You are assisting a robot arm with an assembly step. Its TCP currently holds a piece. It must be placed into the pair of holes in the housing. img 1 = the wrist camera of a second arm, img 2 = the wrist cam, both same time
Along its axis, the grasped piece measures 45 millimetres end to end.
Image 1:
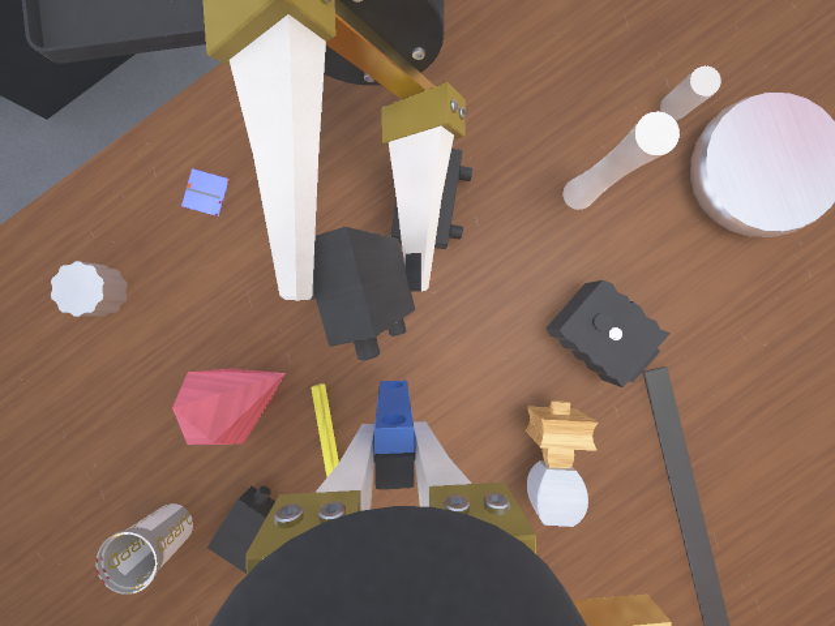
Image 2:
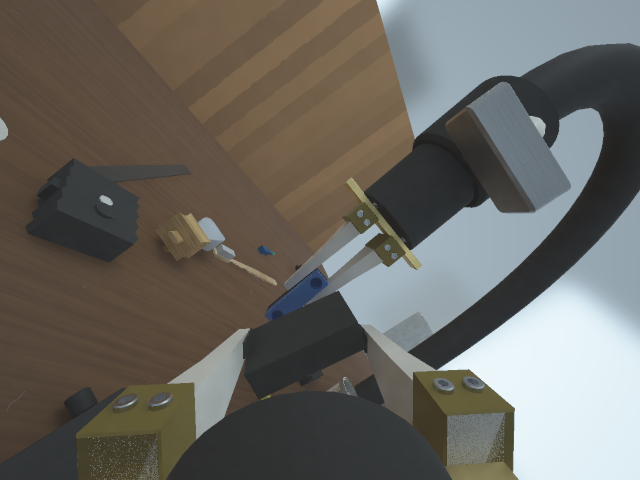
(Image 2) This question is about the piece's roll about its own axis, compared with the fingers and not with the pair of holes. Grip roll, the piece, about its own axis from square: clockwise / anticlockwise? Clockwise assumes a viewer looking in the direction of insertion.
anticlockwise
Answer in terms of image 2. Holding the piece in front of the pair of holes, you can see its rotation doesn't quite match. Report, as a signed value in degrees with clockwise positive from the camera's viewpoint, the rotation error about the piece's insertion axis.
+17 degrees
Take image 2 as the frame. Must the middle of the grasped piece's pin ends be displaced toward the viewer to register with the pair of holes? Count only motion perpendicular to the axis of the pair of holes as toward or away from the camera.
yes
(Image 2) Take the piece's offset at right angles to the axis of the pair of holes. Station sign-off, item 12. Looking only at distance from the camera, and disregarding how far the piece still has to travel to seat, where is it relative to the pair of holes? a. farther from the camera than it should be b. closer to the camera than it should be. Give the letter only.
a
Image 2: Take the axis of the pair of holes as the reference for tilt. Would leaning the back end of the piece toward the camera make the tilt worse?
No
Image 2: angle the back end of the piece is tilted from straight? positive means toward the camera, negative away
-10°
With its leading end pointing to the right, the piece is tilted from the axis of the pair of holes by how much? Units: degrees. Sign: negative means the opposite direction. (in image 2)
-8
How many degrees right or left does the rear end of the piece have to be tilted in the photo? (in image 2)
8° left.
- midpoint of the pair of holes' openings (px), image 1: (393, 399)
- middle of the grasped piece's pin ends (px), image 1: (385, 344)
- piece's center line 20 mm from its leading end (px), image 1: (373, 298)
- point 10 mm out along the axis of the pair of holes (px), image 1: (393, 377)
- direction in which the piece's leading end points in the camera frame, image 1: [0.24, 0.97, 0.11]
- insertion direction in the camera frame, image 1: [0.01, 0.99, 0.11]
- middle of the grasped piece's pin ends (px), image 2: (298, 313)
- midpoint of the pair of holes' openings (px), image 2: (296, 299)
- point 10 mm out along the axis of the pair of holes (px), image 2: (296, 303)
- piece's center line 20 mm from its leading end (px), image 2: (302, 331)
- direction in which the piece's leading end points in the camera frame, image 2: [-0.19, -0.23, 0.95]
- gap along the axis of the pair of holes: 24 mm
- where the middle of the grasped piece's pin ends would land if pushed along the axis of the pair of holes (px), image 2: (299, 302)
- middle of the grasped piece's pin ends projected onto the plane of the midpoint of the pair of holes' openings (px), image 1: (386, 400)
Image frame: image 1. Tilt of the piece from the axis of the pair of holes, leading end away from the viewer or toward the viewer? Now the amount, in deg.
toward, 1°
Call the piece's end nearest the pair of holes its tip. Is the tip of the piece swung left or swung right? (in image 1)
It's swung right.
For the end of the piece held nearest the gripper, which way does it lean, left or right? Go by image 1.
left
